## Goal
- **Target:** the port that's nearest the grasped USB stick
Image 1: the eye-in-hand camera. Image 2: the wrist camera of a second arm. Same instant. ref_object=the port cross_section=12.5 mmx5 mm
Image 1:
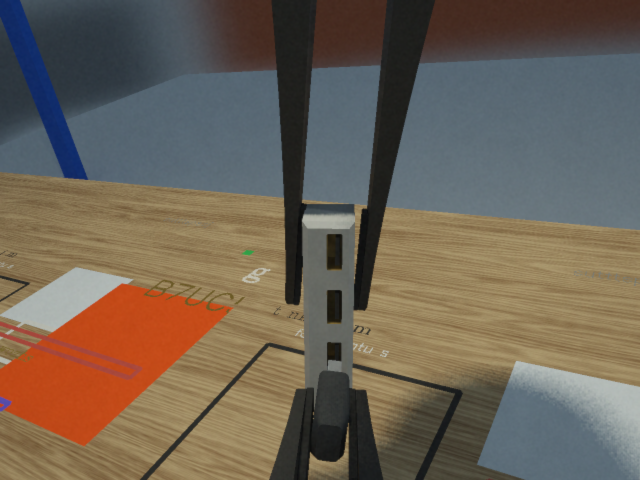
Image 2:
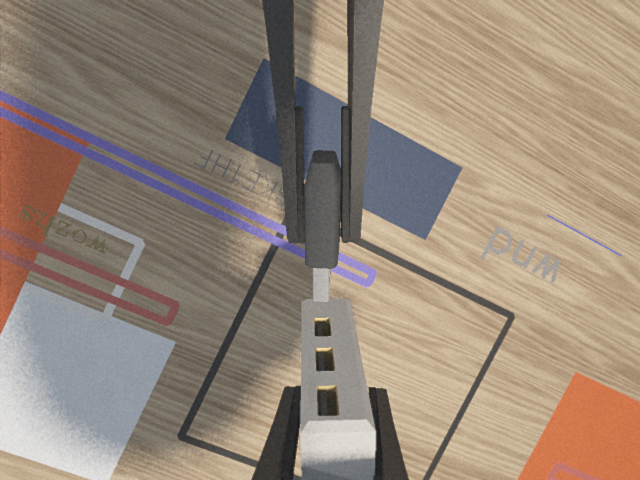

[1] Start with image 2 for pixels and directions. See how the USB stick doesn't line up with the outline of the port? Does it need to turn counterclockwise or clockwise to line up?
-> counterclockwise
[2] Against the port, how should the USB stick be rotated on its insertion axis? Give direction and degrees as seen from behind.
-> Anticlockwise 6°
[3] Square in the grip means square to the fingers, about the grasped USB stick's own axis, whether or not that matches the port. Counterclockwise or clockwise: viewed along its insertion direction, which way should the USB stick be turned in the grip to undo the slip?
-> It should be turned counterclockwise in the grip.
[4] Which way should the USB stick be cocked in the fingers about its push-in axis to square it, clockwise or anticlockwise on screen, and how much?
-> anticlockwise, 6°
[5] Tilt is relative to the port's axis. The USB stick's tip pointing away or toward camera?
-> away
